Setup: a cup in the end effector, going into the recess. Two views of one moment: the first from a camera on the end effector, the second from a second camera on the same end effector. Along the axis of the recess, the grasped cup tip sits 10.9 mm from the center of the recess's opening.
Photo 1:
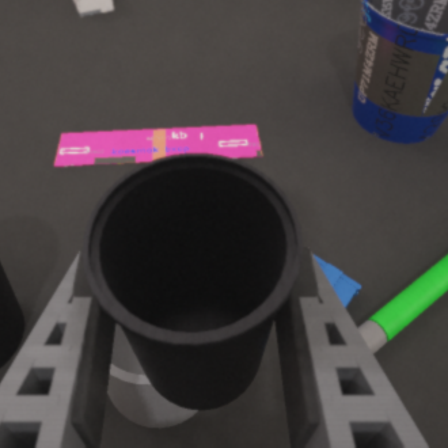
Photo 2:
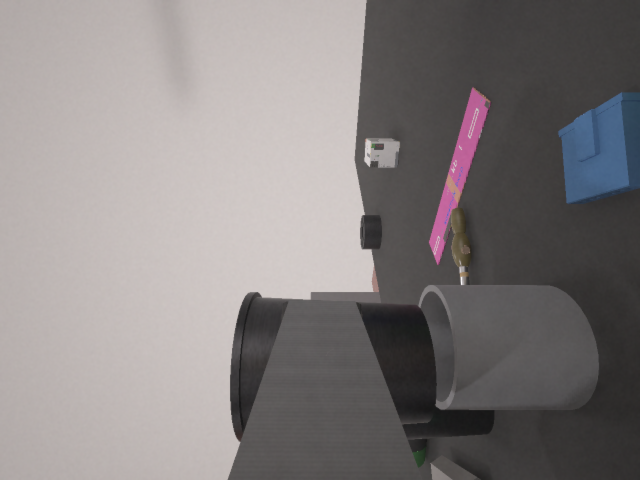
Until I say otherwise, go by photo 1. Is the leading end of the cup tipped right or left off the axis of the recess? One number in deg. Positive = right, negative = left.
1
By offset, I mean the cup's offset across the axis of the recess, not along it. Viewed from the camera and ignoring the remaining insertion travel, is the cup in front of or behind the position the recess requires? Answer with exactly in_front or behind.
in_front
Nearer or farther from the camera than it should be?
nearer
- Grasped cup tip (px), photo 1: x=200, y=340
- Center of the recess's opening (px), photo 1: x=152, y=308
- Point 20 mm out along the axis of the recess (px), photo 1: x=145, y=273
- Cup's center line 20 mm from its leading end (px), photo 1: x=197, y=303
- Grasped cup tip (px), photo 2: x=418, y=360
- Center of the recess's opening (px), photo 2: x=433, y=344
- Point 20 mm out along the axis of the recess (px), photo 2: x=374, y=343
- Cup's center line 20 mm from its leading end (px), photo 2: x=347, y=360
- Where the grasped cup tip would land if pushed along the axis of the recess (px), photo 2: x=456, y=360
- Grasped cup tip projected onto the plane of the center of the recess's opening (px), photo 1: x=201, y=357
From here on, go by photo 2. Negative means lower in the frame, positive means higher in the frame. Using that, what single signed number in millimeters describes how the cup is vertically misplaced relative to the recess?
-4.8 mm
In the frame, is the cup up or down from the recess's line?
It's down from the line in the frame.
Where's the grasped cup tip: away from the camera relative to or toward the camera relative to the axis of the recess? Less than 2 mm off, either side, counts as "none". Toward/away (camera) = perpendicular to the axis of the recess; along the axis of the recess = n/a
Toward
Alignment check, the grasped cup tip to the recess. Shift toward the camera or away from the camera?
Away
